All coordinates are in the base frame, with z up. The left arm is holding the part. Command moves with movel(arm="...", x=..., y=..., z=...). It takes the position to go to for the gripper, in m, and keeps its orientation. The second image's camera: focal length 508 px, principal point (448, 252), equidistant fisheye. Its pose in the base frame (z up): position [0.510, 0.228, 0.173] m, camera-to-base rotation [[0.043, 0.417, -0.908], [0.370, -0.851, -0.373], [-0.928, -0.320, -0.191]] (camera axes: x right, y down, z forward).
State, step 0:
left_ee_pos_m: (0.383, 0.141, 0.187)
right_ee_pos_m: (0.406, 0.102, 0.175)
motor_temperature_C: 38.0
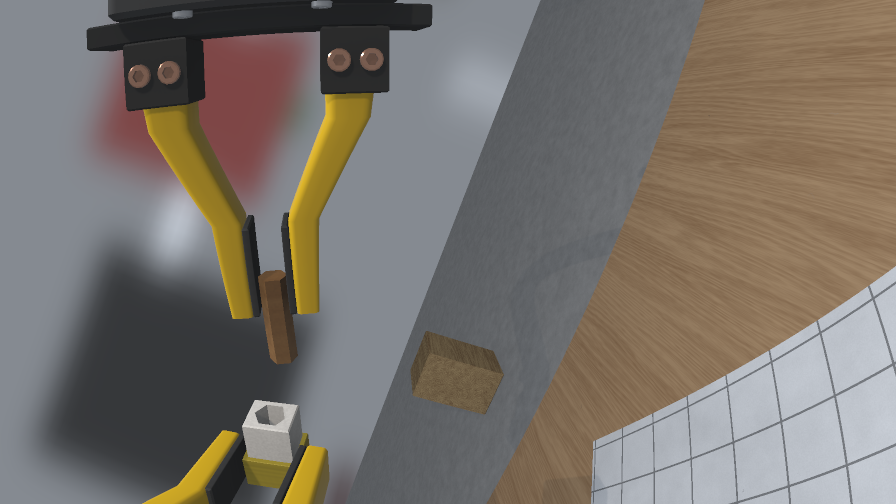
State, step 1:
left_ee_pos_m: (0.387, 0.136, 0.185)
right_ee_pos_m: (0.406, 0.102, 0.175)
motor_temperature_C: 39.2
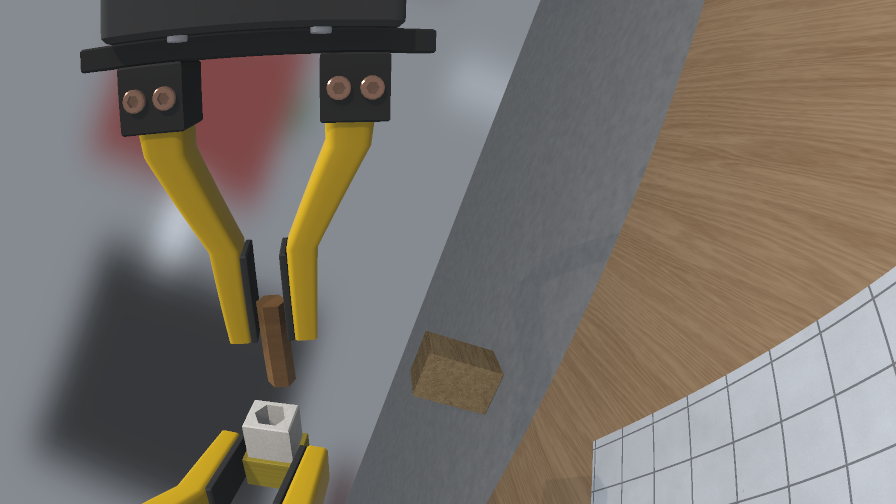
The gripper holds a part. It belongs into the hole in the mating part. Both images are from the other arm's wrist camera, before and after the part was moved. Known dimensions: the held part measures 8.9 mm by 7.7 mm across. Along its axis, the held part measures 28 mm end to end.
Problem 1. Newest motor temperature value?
39.2 C
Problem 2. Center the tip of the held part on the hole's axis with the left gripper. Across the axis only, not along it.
movel(arm="left", x=0.401, y=0.137, z=0.186)
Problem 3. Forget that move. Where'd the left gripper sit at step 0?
(0.383, 0.141, 0.187)
